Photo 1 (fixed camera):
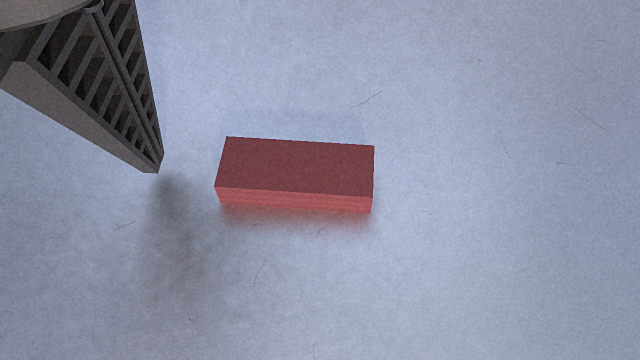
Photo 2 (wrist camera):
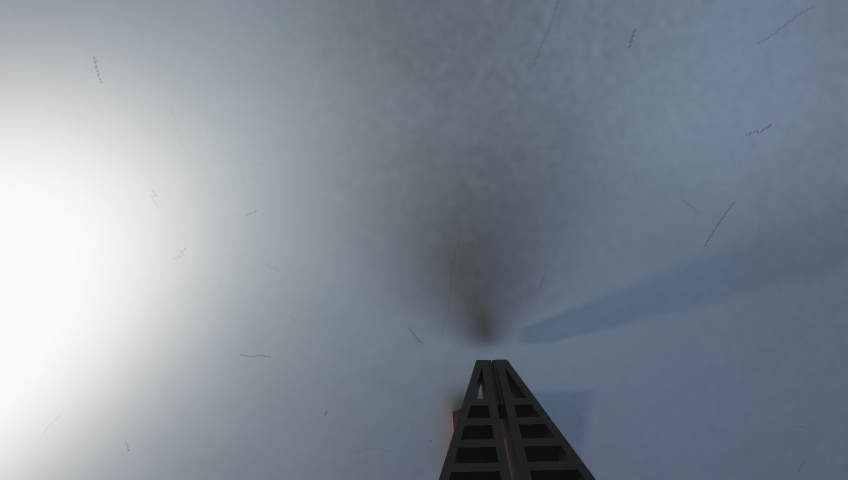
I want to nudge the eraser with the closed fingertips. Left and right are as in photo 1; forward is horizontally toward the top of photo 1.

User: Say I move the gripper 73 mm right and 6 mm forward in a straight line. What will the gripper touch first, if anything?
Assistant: The eraser
